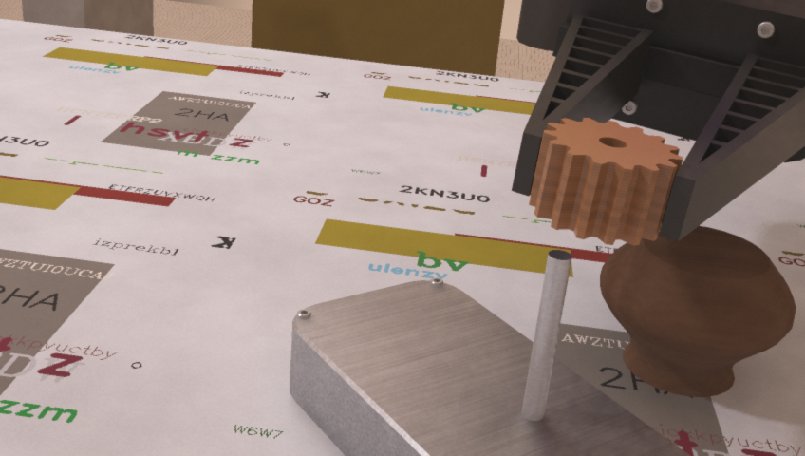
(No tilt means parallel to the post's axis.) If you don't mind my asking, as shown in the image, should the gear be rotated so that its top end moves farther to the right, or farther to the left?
Its top end should move 2.9° farther to the left.
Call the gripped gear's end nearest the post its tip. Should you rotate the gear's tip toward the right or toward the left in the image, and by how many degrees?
Toward the right, 2.9°
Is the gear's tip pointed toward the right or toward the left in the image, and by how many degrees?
Toward the left, 2.9°
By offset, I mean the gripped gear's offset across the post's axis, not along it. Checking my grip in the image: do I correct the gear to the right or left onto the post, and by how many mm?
Left, 6 mm
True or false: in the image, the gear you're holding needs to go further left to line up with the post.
True
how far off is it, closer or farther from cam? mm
closer, 1 mm
